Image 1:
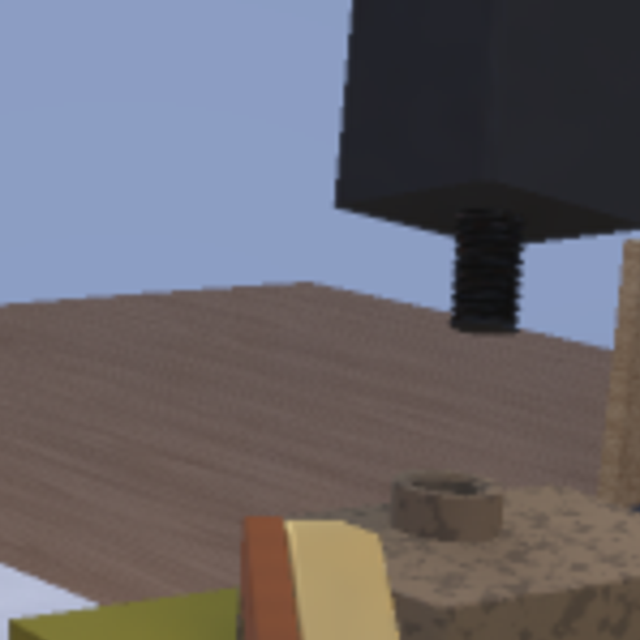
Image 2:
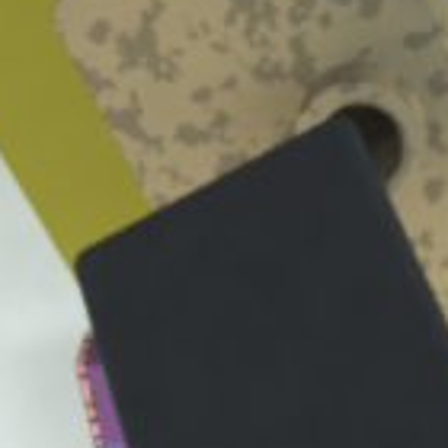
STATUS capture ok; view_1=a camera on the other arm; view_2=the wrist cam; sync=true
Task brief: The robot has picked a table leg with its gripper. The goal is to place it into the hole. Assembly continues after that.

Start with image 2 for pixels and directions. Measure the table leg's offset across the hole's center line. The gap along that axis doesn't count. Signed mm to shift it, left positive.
-12 mm
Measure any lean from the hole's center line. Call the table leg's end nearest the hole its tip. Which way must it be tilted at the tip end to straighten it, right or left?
right
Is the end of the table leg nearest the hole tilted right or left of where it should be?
left
